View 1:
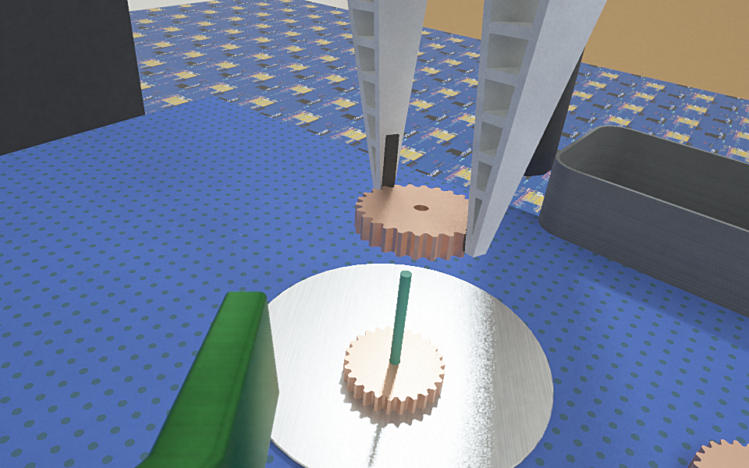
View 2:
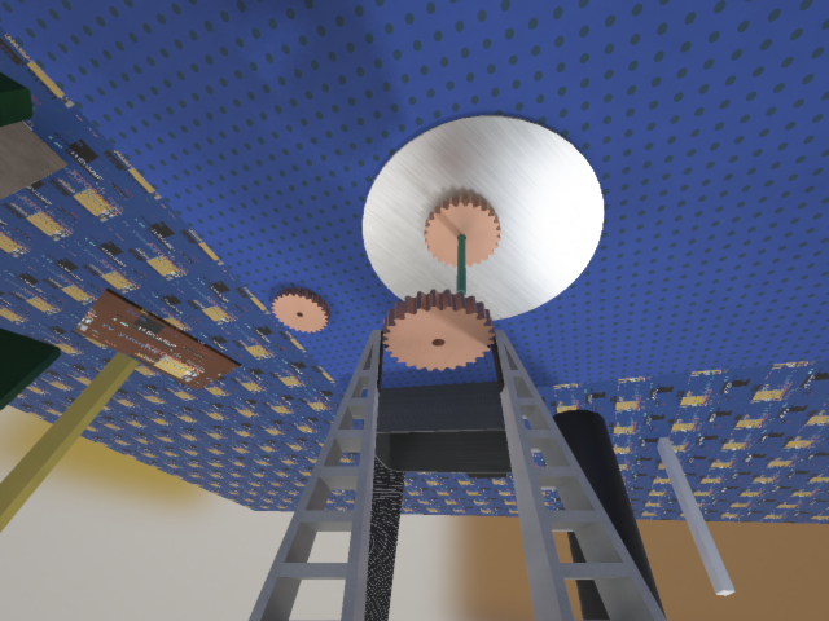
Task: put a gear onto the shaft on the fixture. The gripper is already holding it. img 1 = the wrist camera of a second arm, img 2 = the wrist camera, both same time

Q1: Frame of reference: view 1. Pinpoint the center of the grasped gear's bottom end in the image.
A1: [418, 230]

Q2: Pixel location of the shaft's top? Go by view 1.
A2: [406, 273]

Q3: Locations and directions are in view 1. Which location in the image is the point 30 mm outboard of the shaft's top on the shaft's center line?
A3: [414, 212]

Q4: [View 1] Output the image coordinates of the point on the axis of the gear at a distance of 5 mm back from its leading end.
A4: [420, 218]

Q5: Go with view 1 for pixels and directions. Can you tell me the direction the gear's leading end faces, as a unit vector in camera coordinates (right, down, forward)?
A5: [-0.07, 0.90, 0.43]

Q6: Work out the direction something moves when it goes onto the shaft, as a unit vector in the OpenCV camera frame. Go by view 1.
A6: [-0.07, 0.84, 0.54]

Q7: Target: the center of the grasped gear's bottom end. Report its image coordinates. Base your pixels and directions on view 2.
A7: [437, 325]

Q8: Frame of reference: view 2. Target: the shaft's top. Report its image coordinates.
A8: [461, 293]

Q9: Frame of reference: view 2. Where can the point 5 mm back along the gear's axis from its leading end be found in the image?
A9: [437, 334]

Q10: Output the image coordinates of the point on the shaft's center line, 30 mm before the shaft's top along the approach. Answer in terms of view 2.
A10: [461, 337]

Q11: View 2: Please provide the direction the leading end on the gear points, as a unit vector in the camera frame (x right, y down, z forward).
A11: [0.00, -0.76, 0.65]

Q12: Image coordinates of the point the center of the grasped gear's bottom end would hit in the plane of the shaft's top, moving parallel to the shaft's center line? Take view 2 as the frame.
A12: [440, 282]

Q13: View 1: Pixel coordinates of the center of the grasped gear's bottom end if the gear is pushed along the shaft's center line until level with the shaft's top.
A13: [409, 293]

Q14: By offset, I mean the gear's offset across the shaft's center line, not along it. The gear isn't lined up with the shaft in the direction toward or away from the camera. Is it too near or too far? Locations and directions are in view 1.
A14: Too near

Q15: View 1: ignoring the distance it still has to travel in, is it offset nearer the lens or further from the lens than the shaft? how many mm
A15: nearer the lens, 12.8 mm

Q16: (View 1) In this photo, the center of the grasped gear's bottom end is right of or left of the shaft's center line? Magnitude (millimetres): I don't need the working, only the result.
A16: Right, 2.6 mm

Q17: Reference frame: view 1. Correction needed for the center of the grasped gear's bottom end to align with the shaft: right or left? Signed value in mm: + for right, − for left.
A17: -2.6

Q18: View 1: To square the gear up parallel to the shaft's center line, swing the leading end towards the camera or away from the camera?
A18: Away

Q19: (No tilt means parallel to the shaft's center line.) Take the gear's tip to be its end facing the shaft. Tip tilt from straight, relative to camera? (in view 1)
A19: 7° toward the camera.

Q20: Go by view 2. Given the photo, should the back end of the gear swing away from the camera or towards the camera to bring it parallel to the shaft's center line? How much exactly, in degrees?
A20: Towards, 4 degrees

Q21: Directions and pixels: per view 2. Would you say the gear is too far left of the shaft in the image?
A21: Yes

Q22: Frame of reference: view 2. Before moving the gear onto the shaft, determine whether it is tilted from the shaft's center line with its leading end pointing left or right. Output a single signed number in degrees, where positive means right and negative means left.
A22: -6

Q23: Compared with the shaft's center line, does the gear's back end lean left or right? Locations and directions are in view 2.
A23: Right
